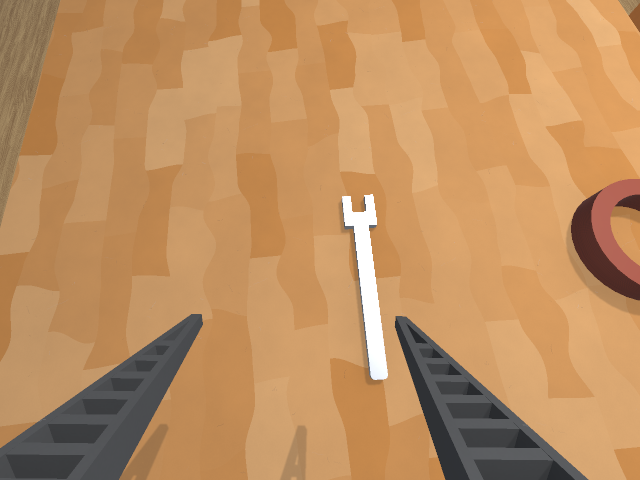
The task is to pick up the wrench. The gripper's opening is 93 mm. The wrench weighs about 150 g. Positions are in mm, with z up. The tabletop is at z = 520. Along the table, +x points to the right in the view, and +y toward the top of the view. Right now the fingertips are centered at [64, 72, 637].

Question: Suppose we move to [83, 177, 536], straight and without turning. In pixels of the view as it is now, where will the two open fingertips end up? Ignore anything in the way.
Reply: [277, 213] and [381, 214]

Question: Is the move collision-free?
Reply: Yes

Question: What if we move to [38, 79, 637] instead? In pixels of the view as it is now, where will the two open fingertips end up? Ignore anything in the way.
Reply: [152, 304] and [342, 306]

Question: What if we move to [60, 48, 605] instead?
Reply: [210, 372] and [379, 374]

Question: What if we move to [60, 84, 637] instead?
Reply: [198, 294] and [386, 296]

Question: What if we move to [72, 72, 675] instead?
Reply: [189, 306] and [438, 309]
